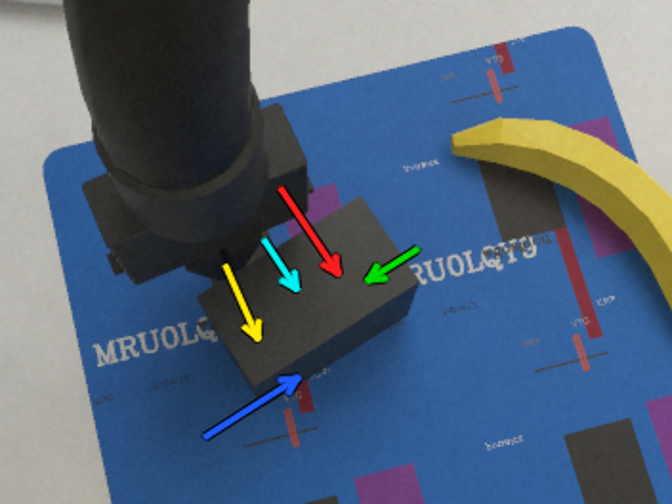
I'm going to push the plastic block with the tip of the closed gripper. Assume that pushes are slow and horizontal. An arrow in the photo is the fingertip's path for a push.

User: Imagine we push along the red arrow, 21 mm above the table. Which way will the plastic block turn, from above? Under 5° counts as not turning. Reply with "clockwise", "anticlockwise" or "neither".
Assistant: clockwise
